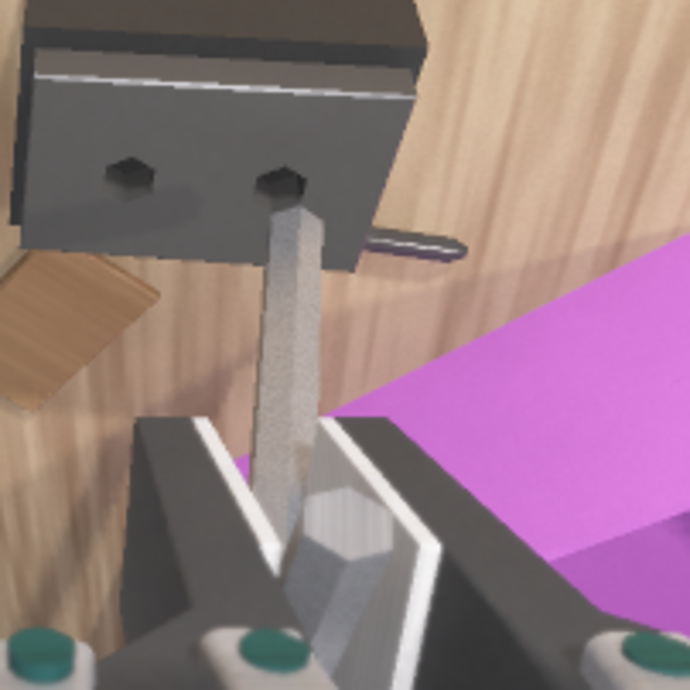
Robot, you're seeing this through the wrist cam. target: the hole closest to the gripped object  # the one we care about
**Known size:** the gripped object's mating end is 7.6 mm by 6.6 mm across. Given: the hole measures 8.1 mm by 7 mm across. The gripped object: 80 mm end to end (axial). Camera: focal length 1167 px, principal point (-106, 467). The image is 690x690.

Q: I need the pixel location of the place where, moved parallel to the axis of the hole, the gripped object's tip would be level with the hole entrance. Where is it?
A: (287, 182)

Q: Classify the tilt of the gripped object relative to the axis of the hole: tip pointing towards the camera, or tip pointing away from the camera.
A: Away

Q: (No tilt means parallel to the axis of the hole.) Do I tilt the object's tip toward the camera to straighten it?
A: Yes.

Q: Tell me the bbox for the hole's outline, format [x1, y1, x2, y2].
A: [251, 167, 306, 211]

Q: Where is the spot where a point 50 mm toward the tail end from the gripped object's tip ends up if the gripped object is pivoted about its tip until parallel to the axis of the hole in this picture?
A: (333, 509)

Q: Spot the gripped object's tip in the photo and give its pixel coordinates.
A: (294, 227)

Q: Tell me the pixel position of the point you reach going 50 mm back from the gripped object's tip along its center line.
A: (280, 496)

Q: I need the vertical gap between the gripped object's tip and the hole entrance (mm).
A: 10.3 mm

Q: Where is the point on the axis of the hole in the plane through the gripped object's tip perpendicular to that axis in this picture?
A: (284, 234)

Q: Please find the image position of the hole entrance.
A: (279, 189)

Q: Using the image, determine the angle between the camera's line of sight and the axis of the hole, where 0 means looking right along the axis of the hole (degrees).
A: 36.1°

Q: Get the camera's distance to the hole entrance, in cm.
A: 18.1 cm

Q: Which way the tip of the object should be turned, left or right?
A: It should be turned to the left.

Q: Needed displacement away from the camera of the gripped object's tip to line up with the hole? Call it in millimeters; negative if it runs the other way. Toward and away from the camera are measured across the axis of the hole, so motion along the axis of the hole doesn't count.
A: 0.9

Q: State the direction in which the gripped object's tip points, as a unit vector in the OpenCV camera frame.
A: [0.25, -0.72, 0.65]

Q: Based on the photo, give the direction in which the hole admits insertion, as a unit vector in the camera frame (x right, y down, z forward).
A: [0.14, -0.75, 0.65]

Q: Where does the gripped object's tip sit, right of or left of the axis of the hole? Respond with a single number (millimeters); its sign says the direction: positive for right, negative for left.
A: 1.3
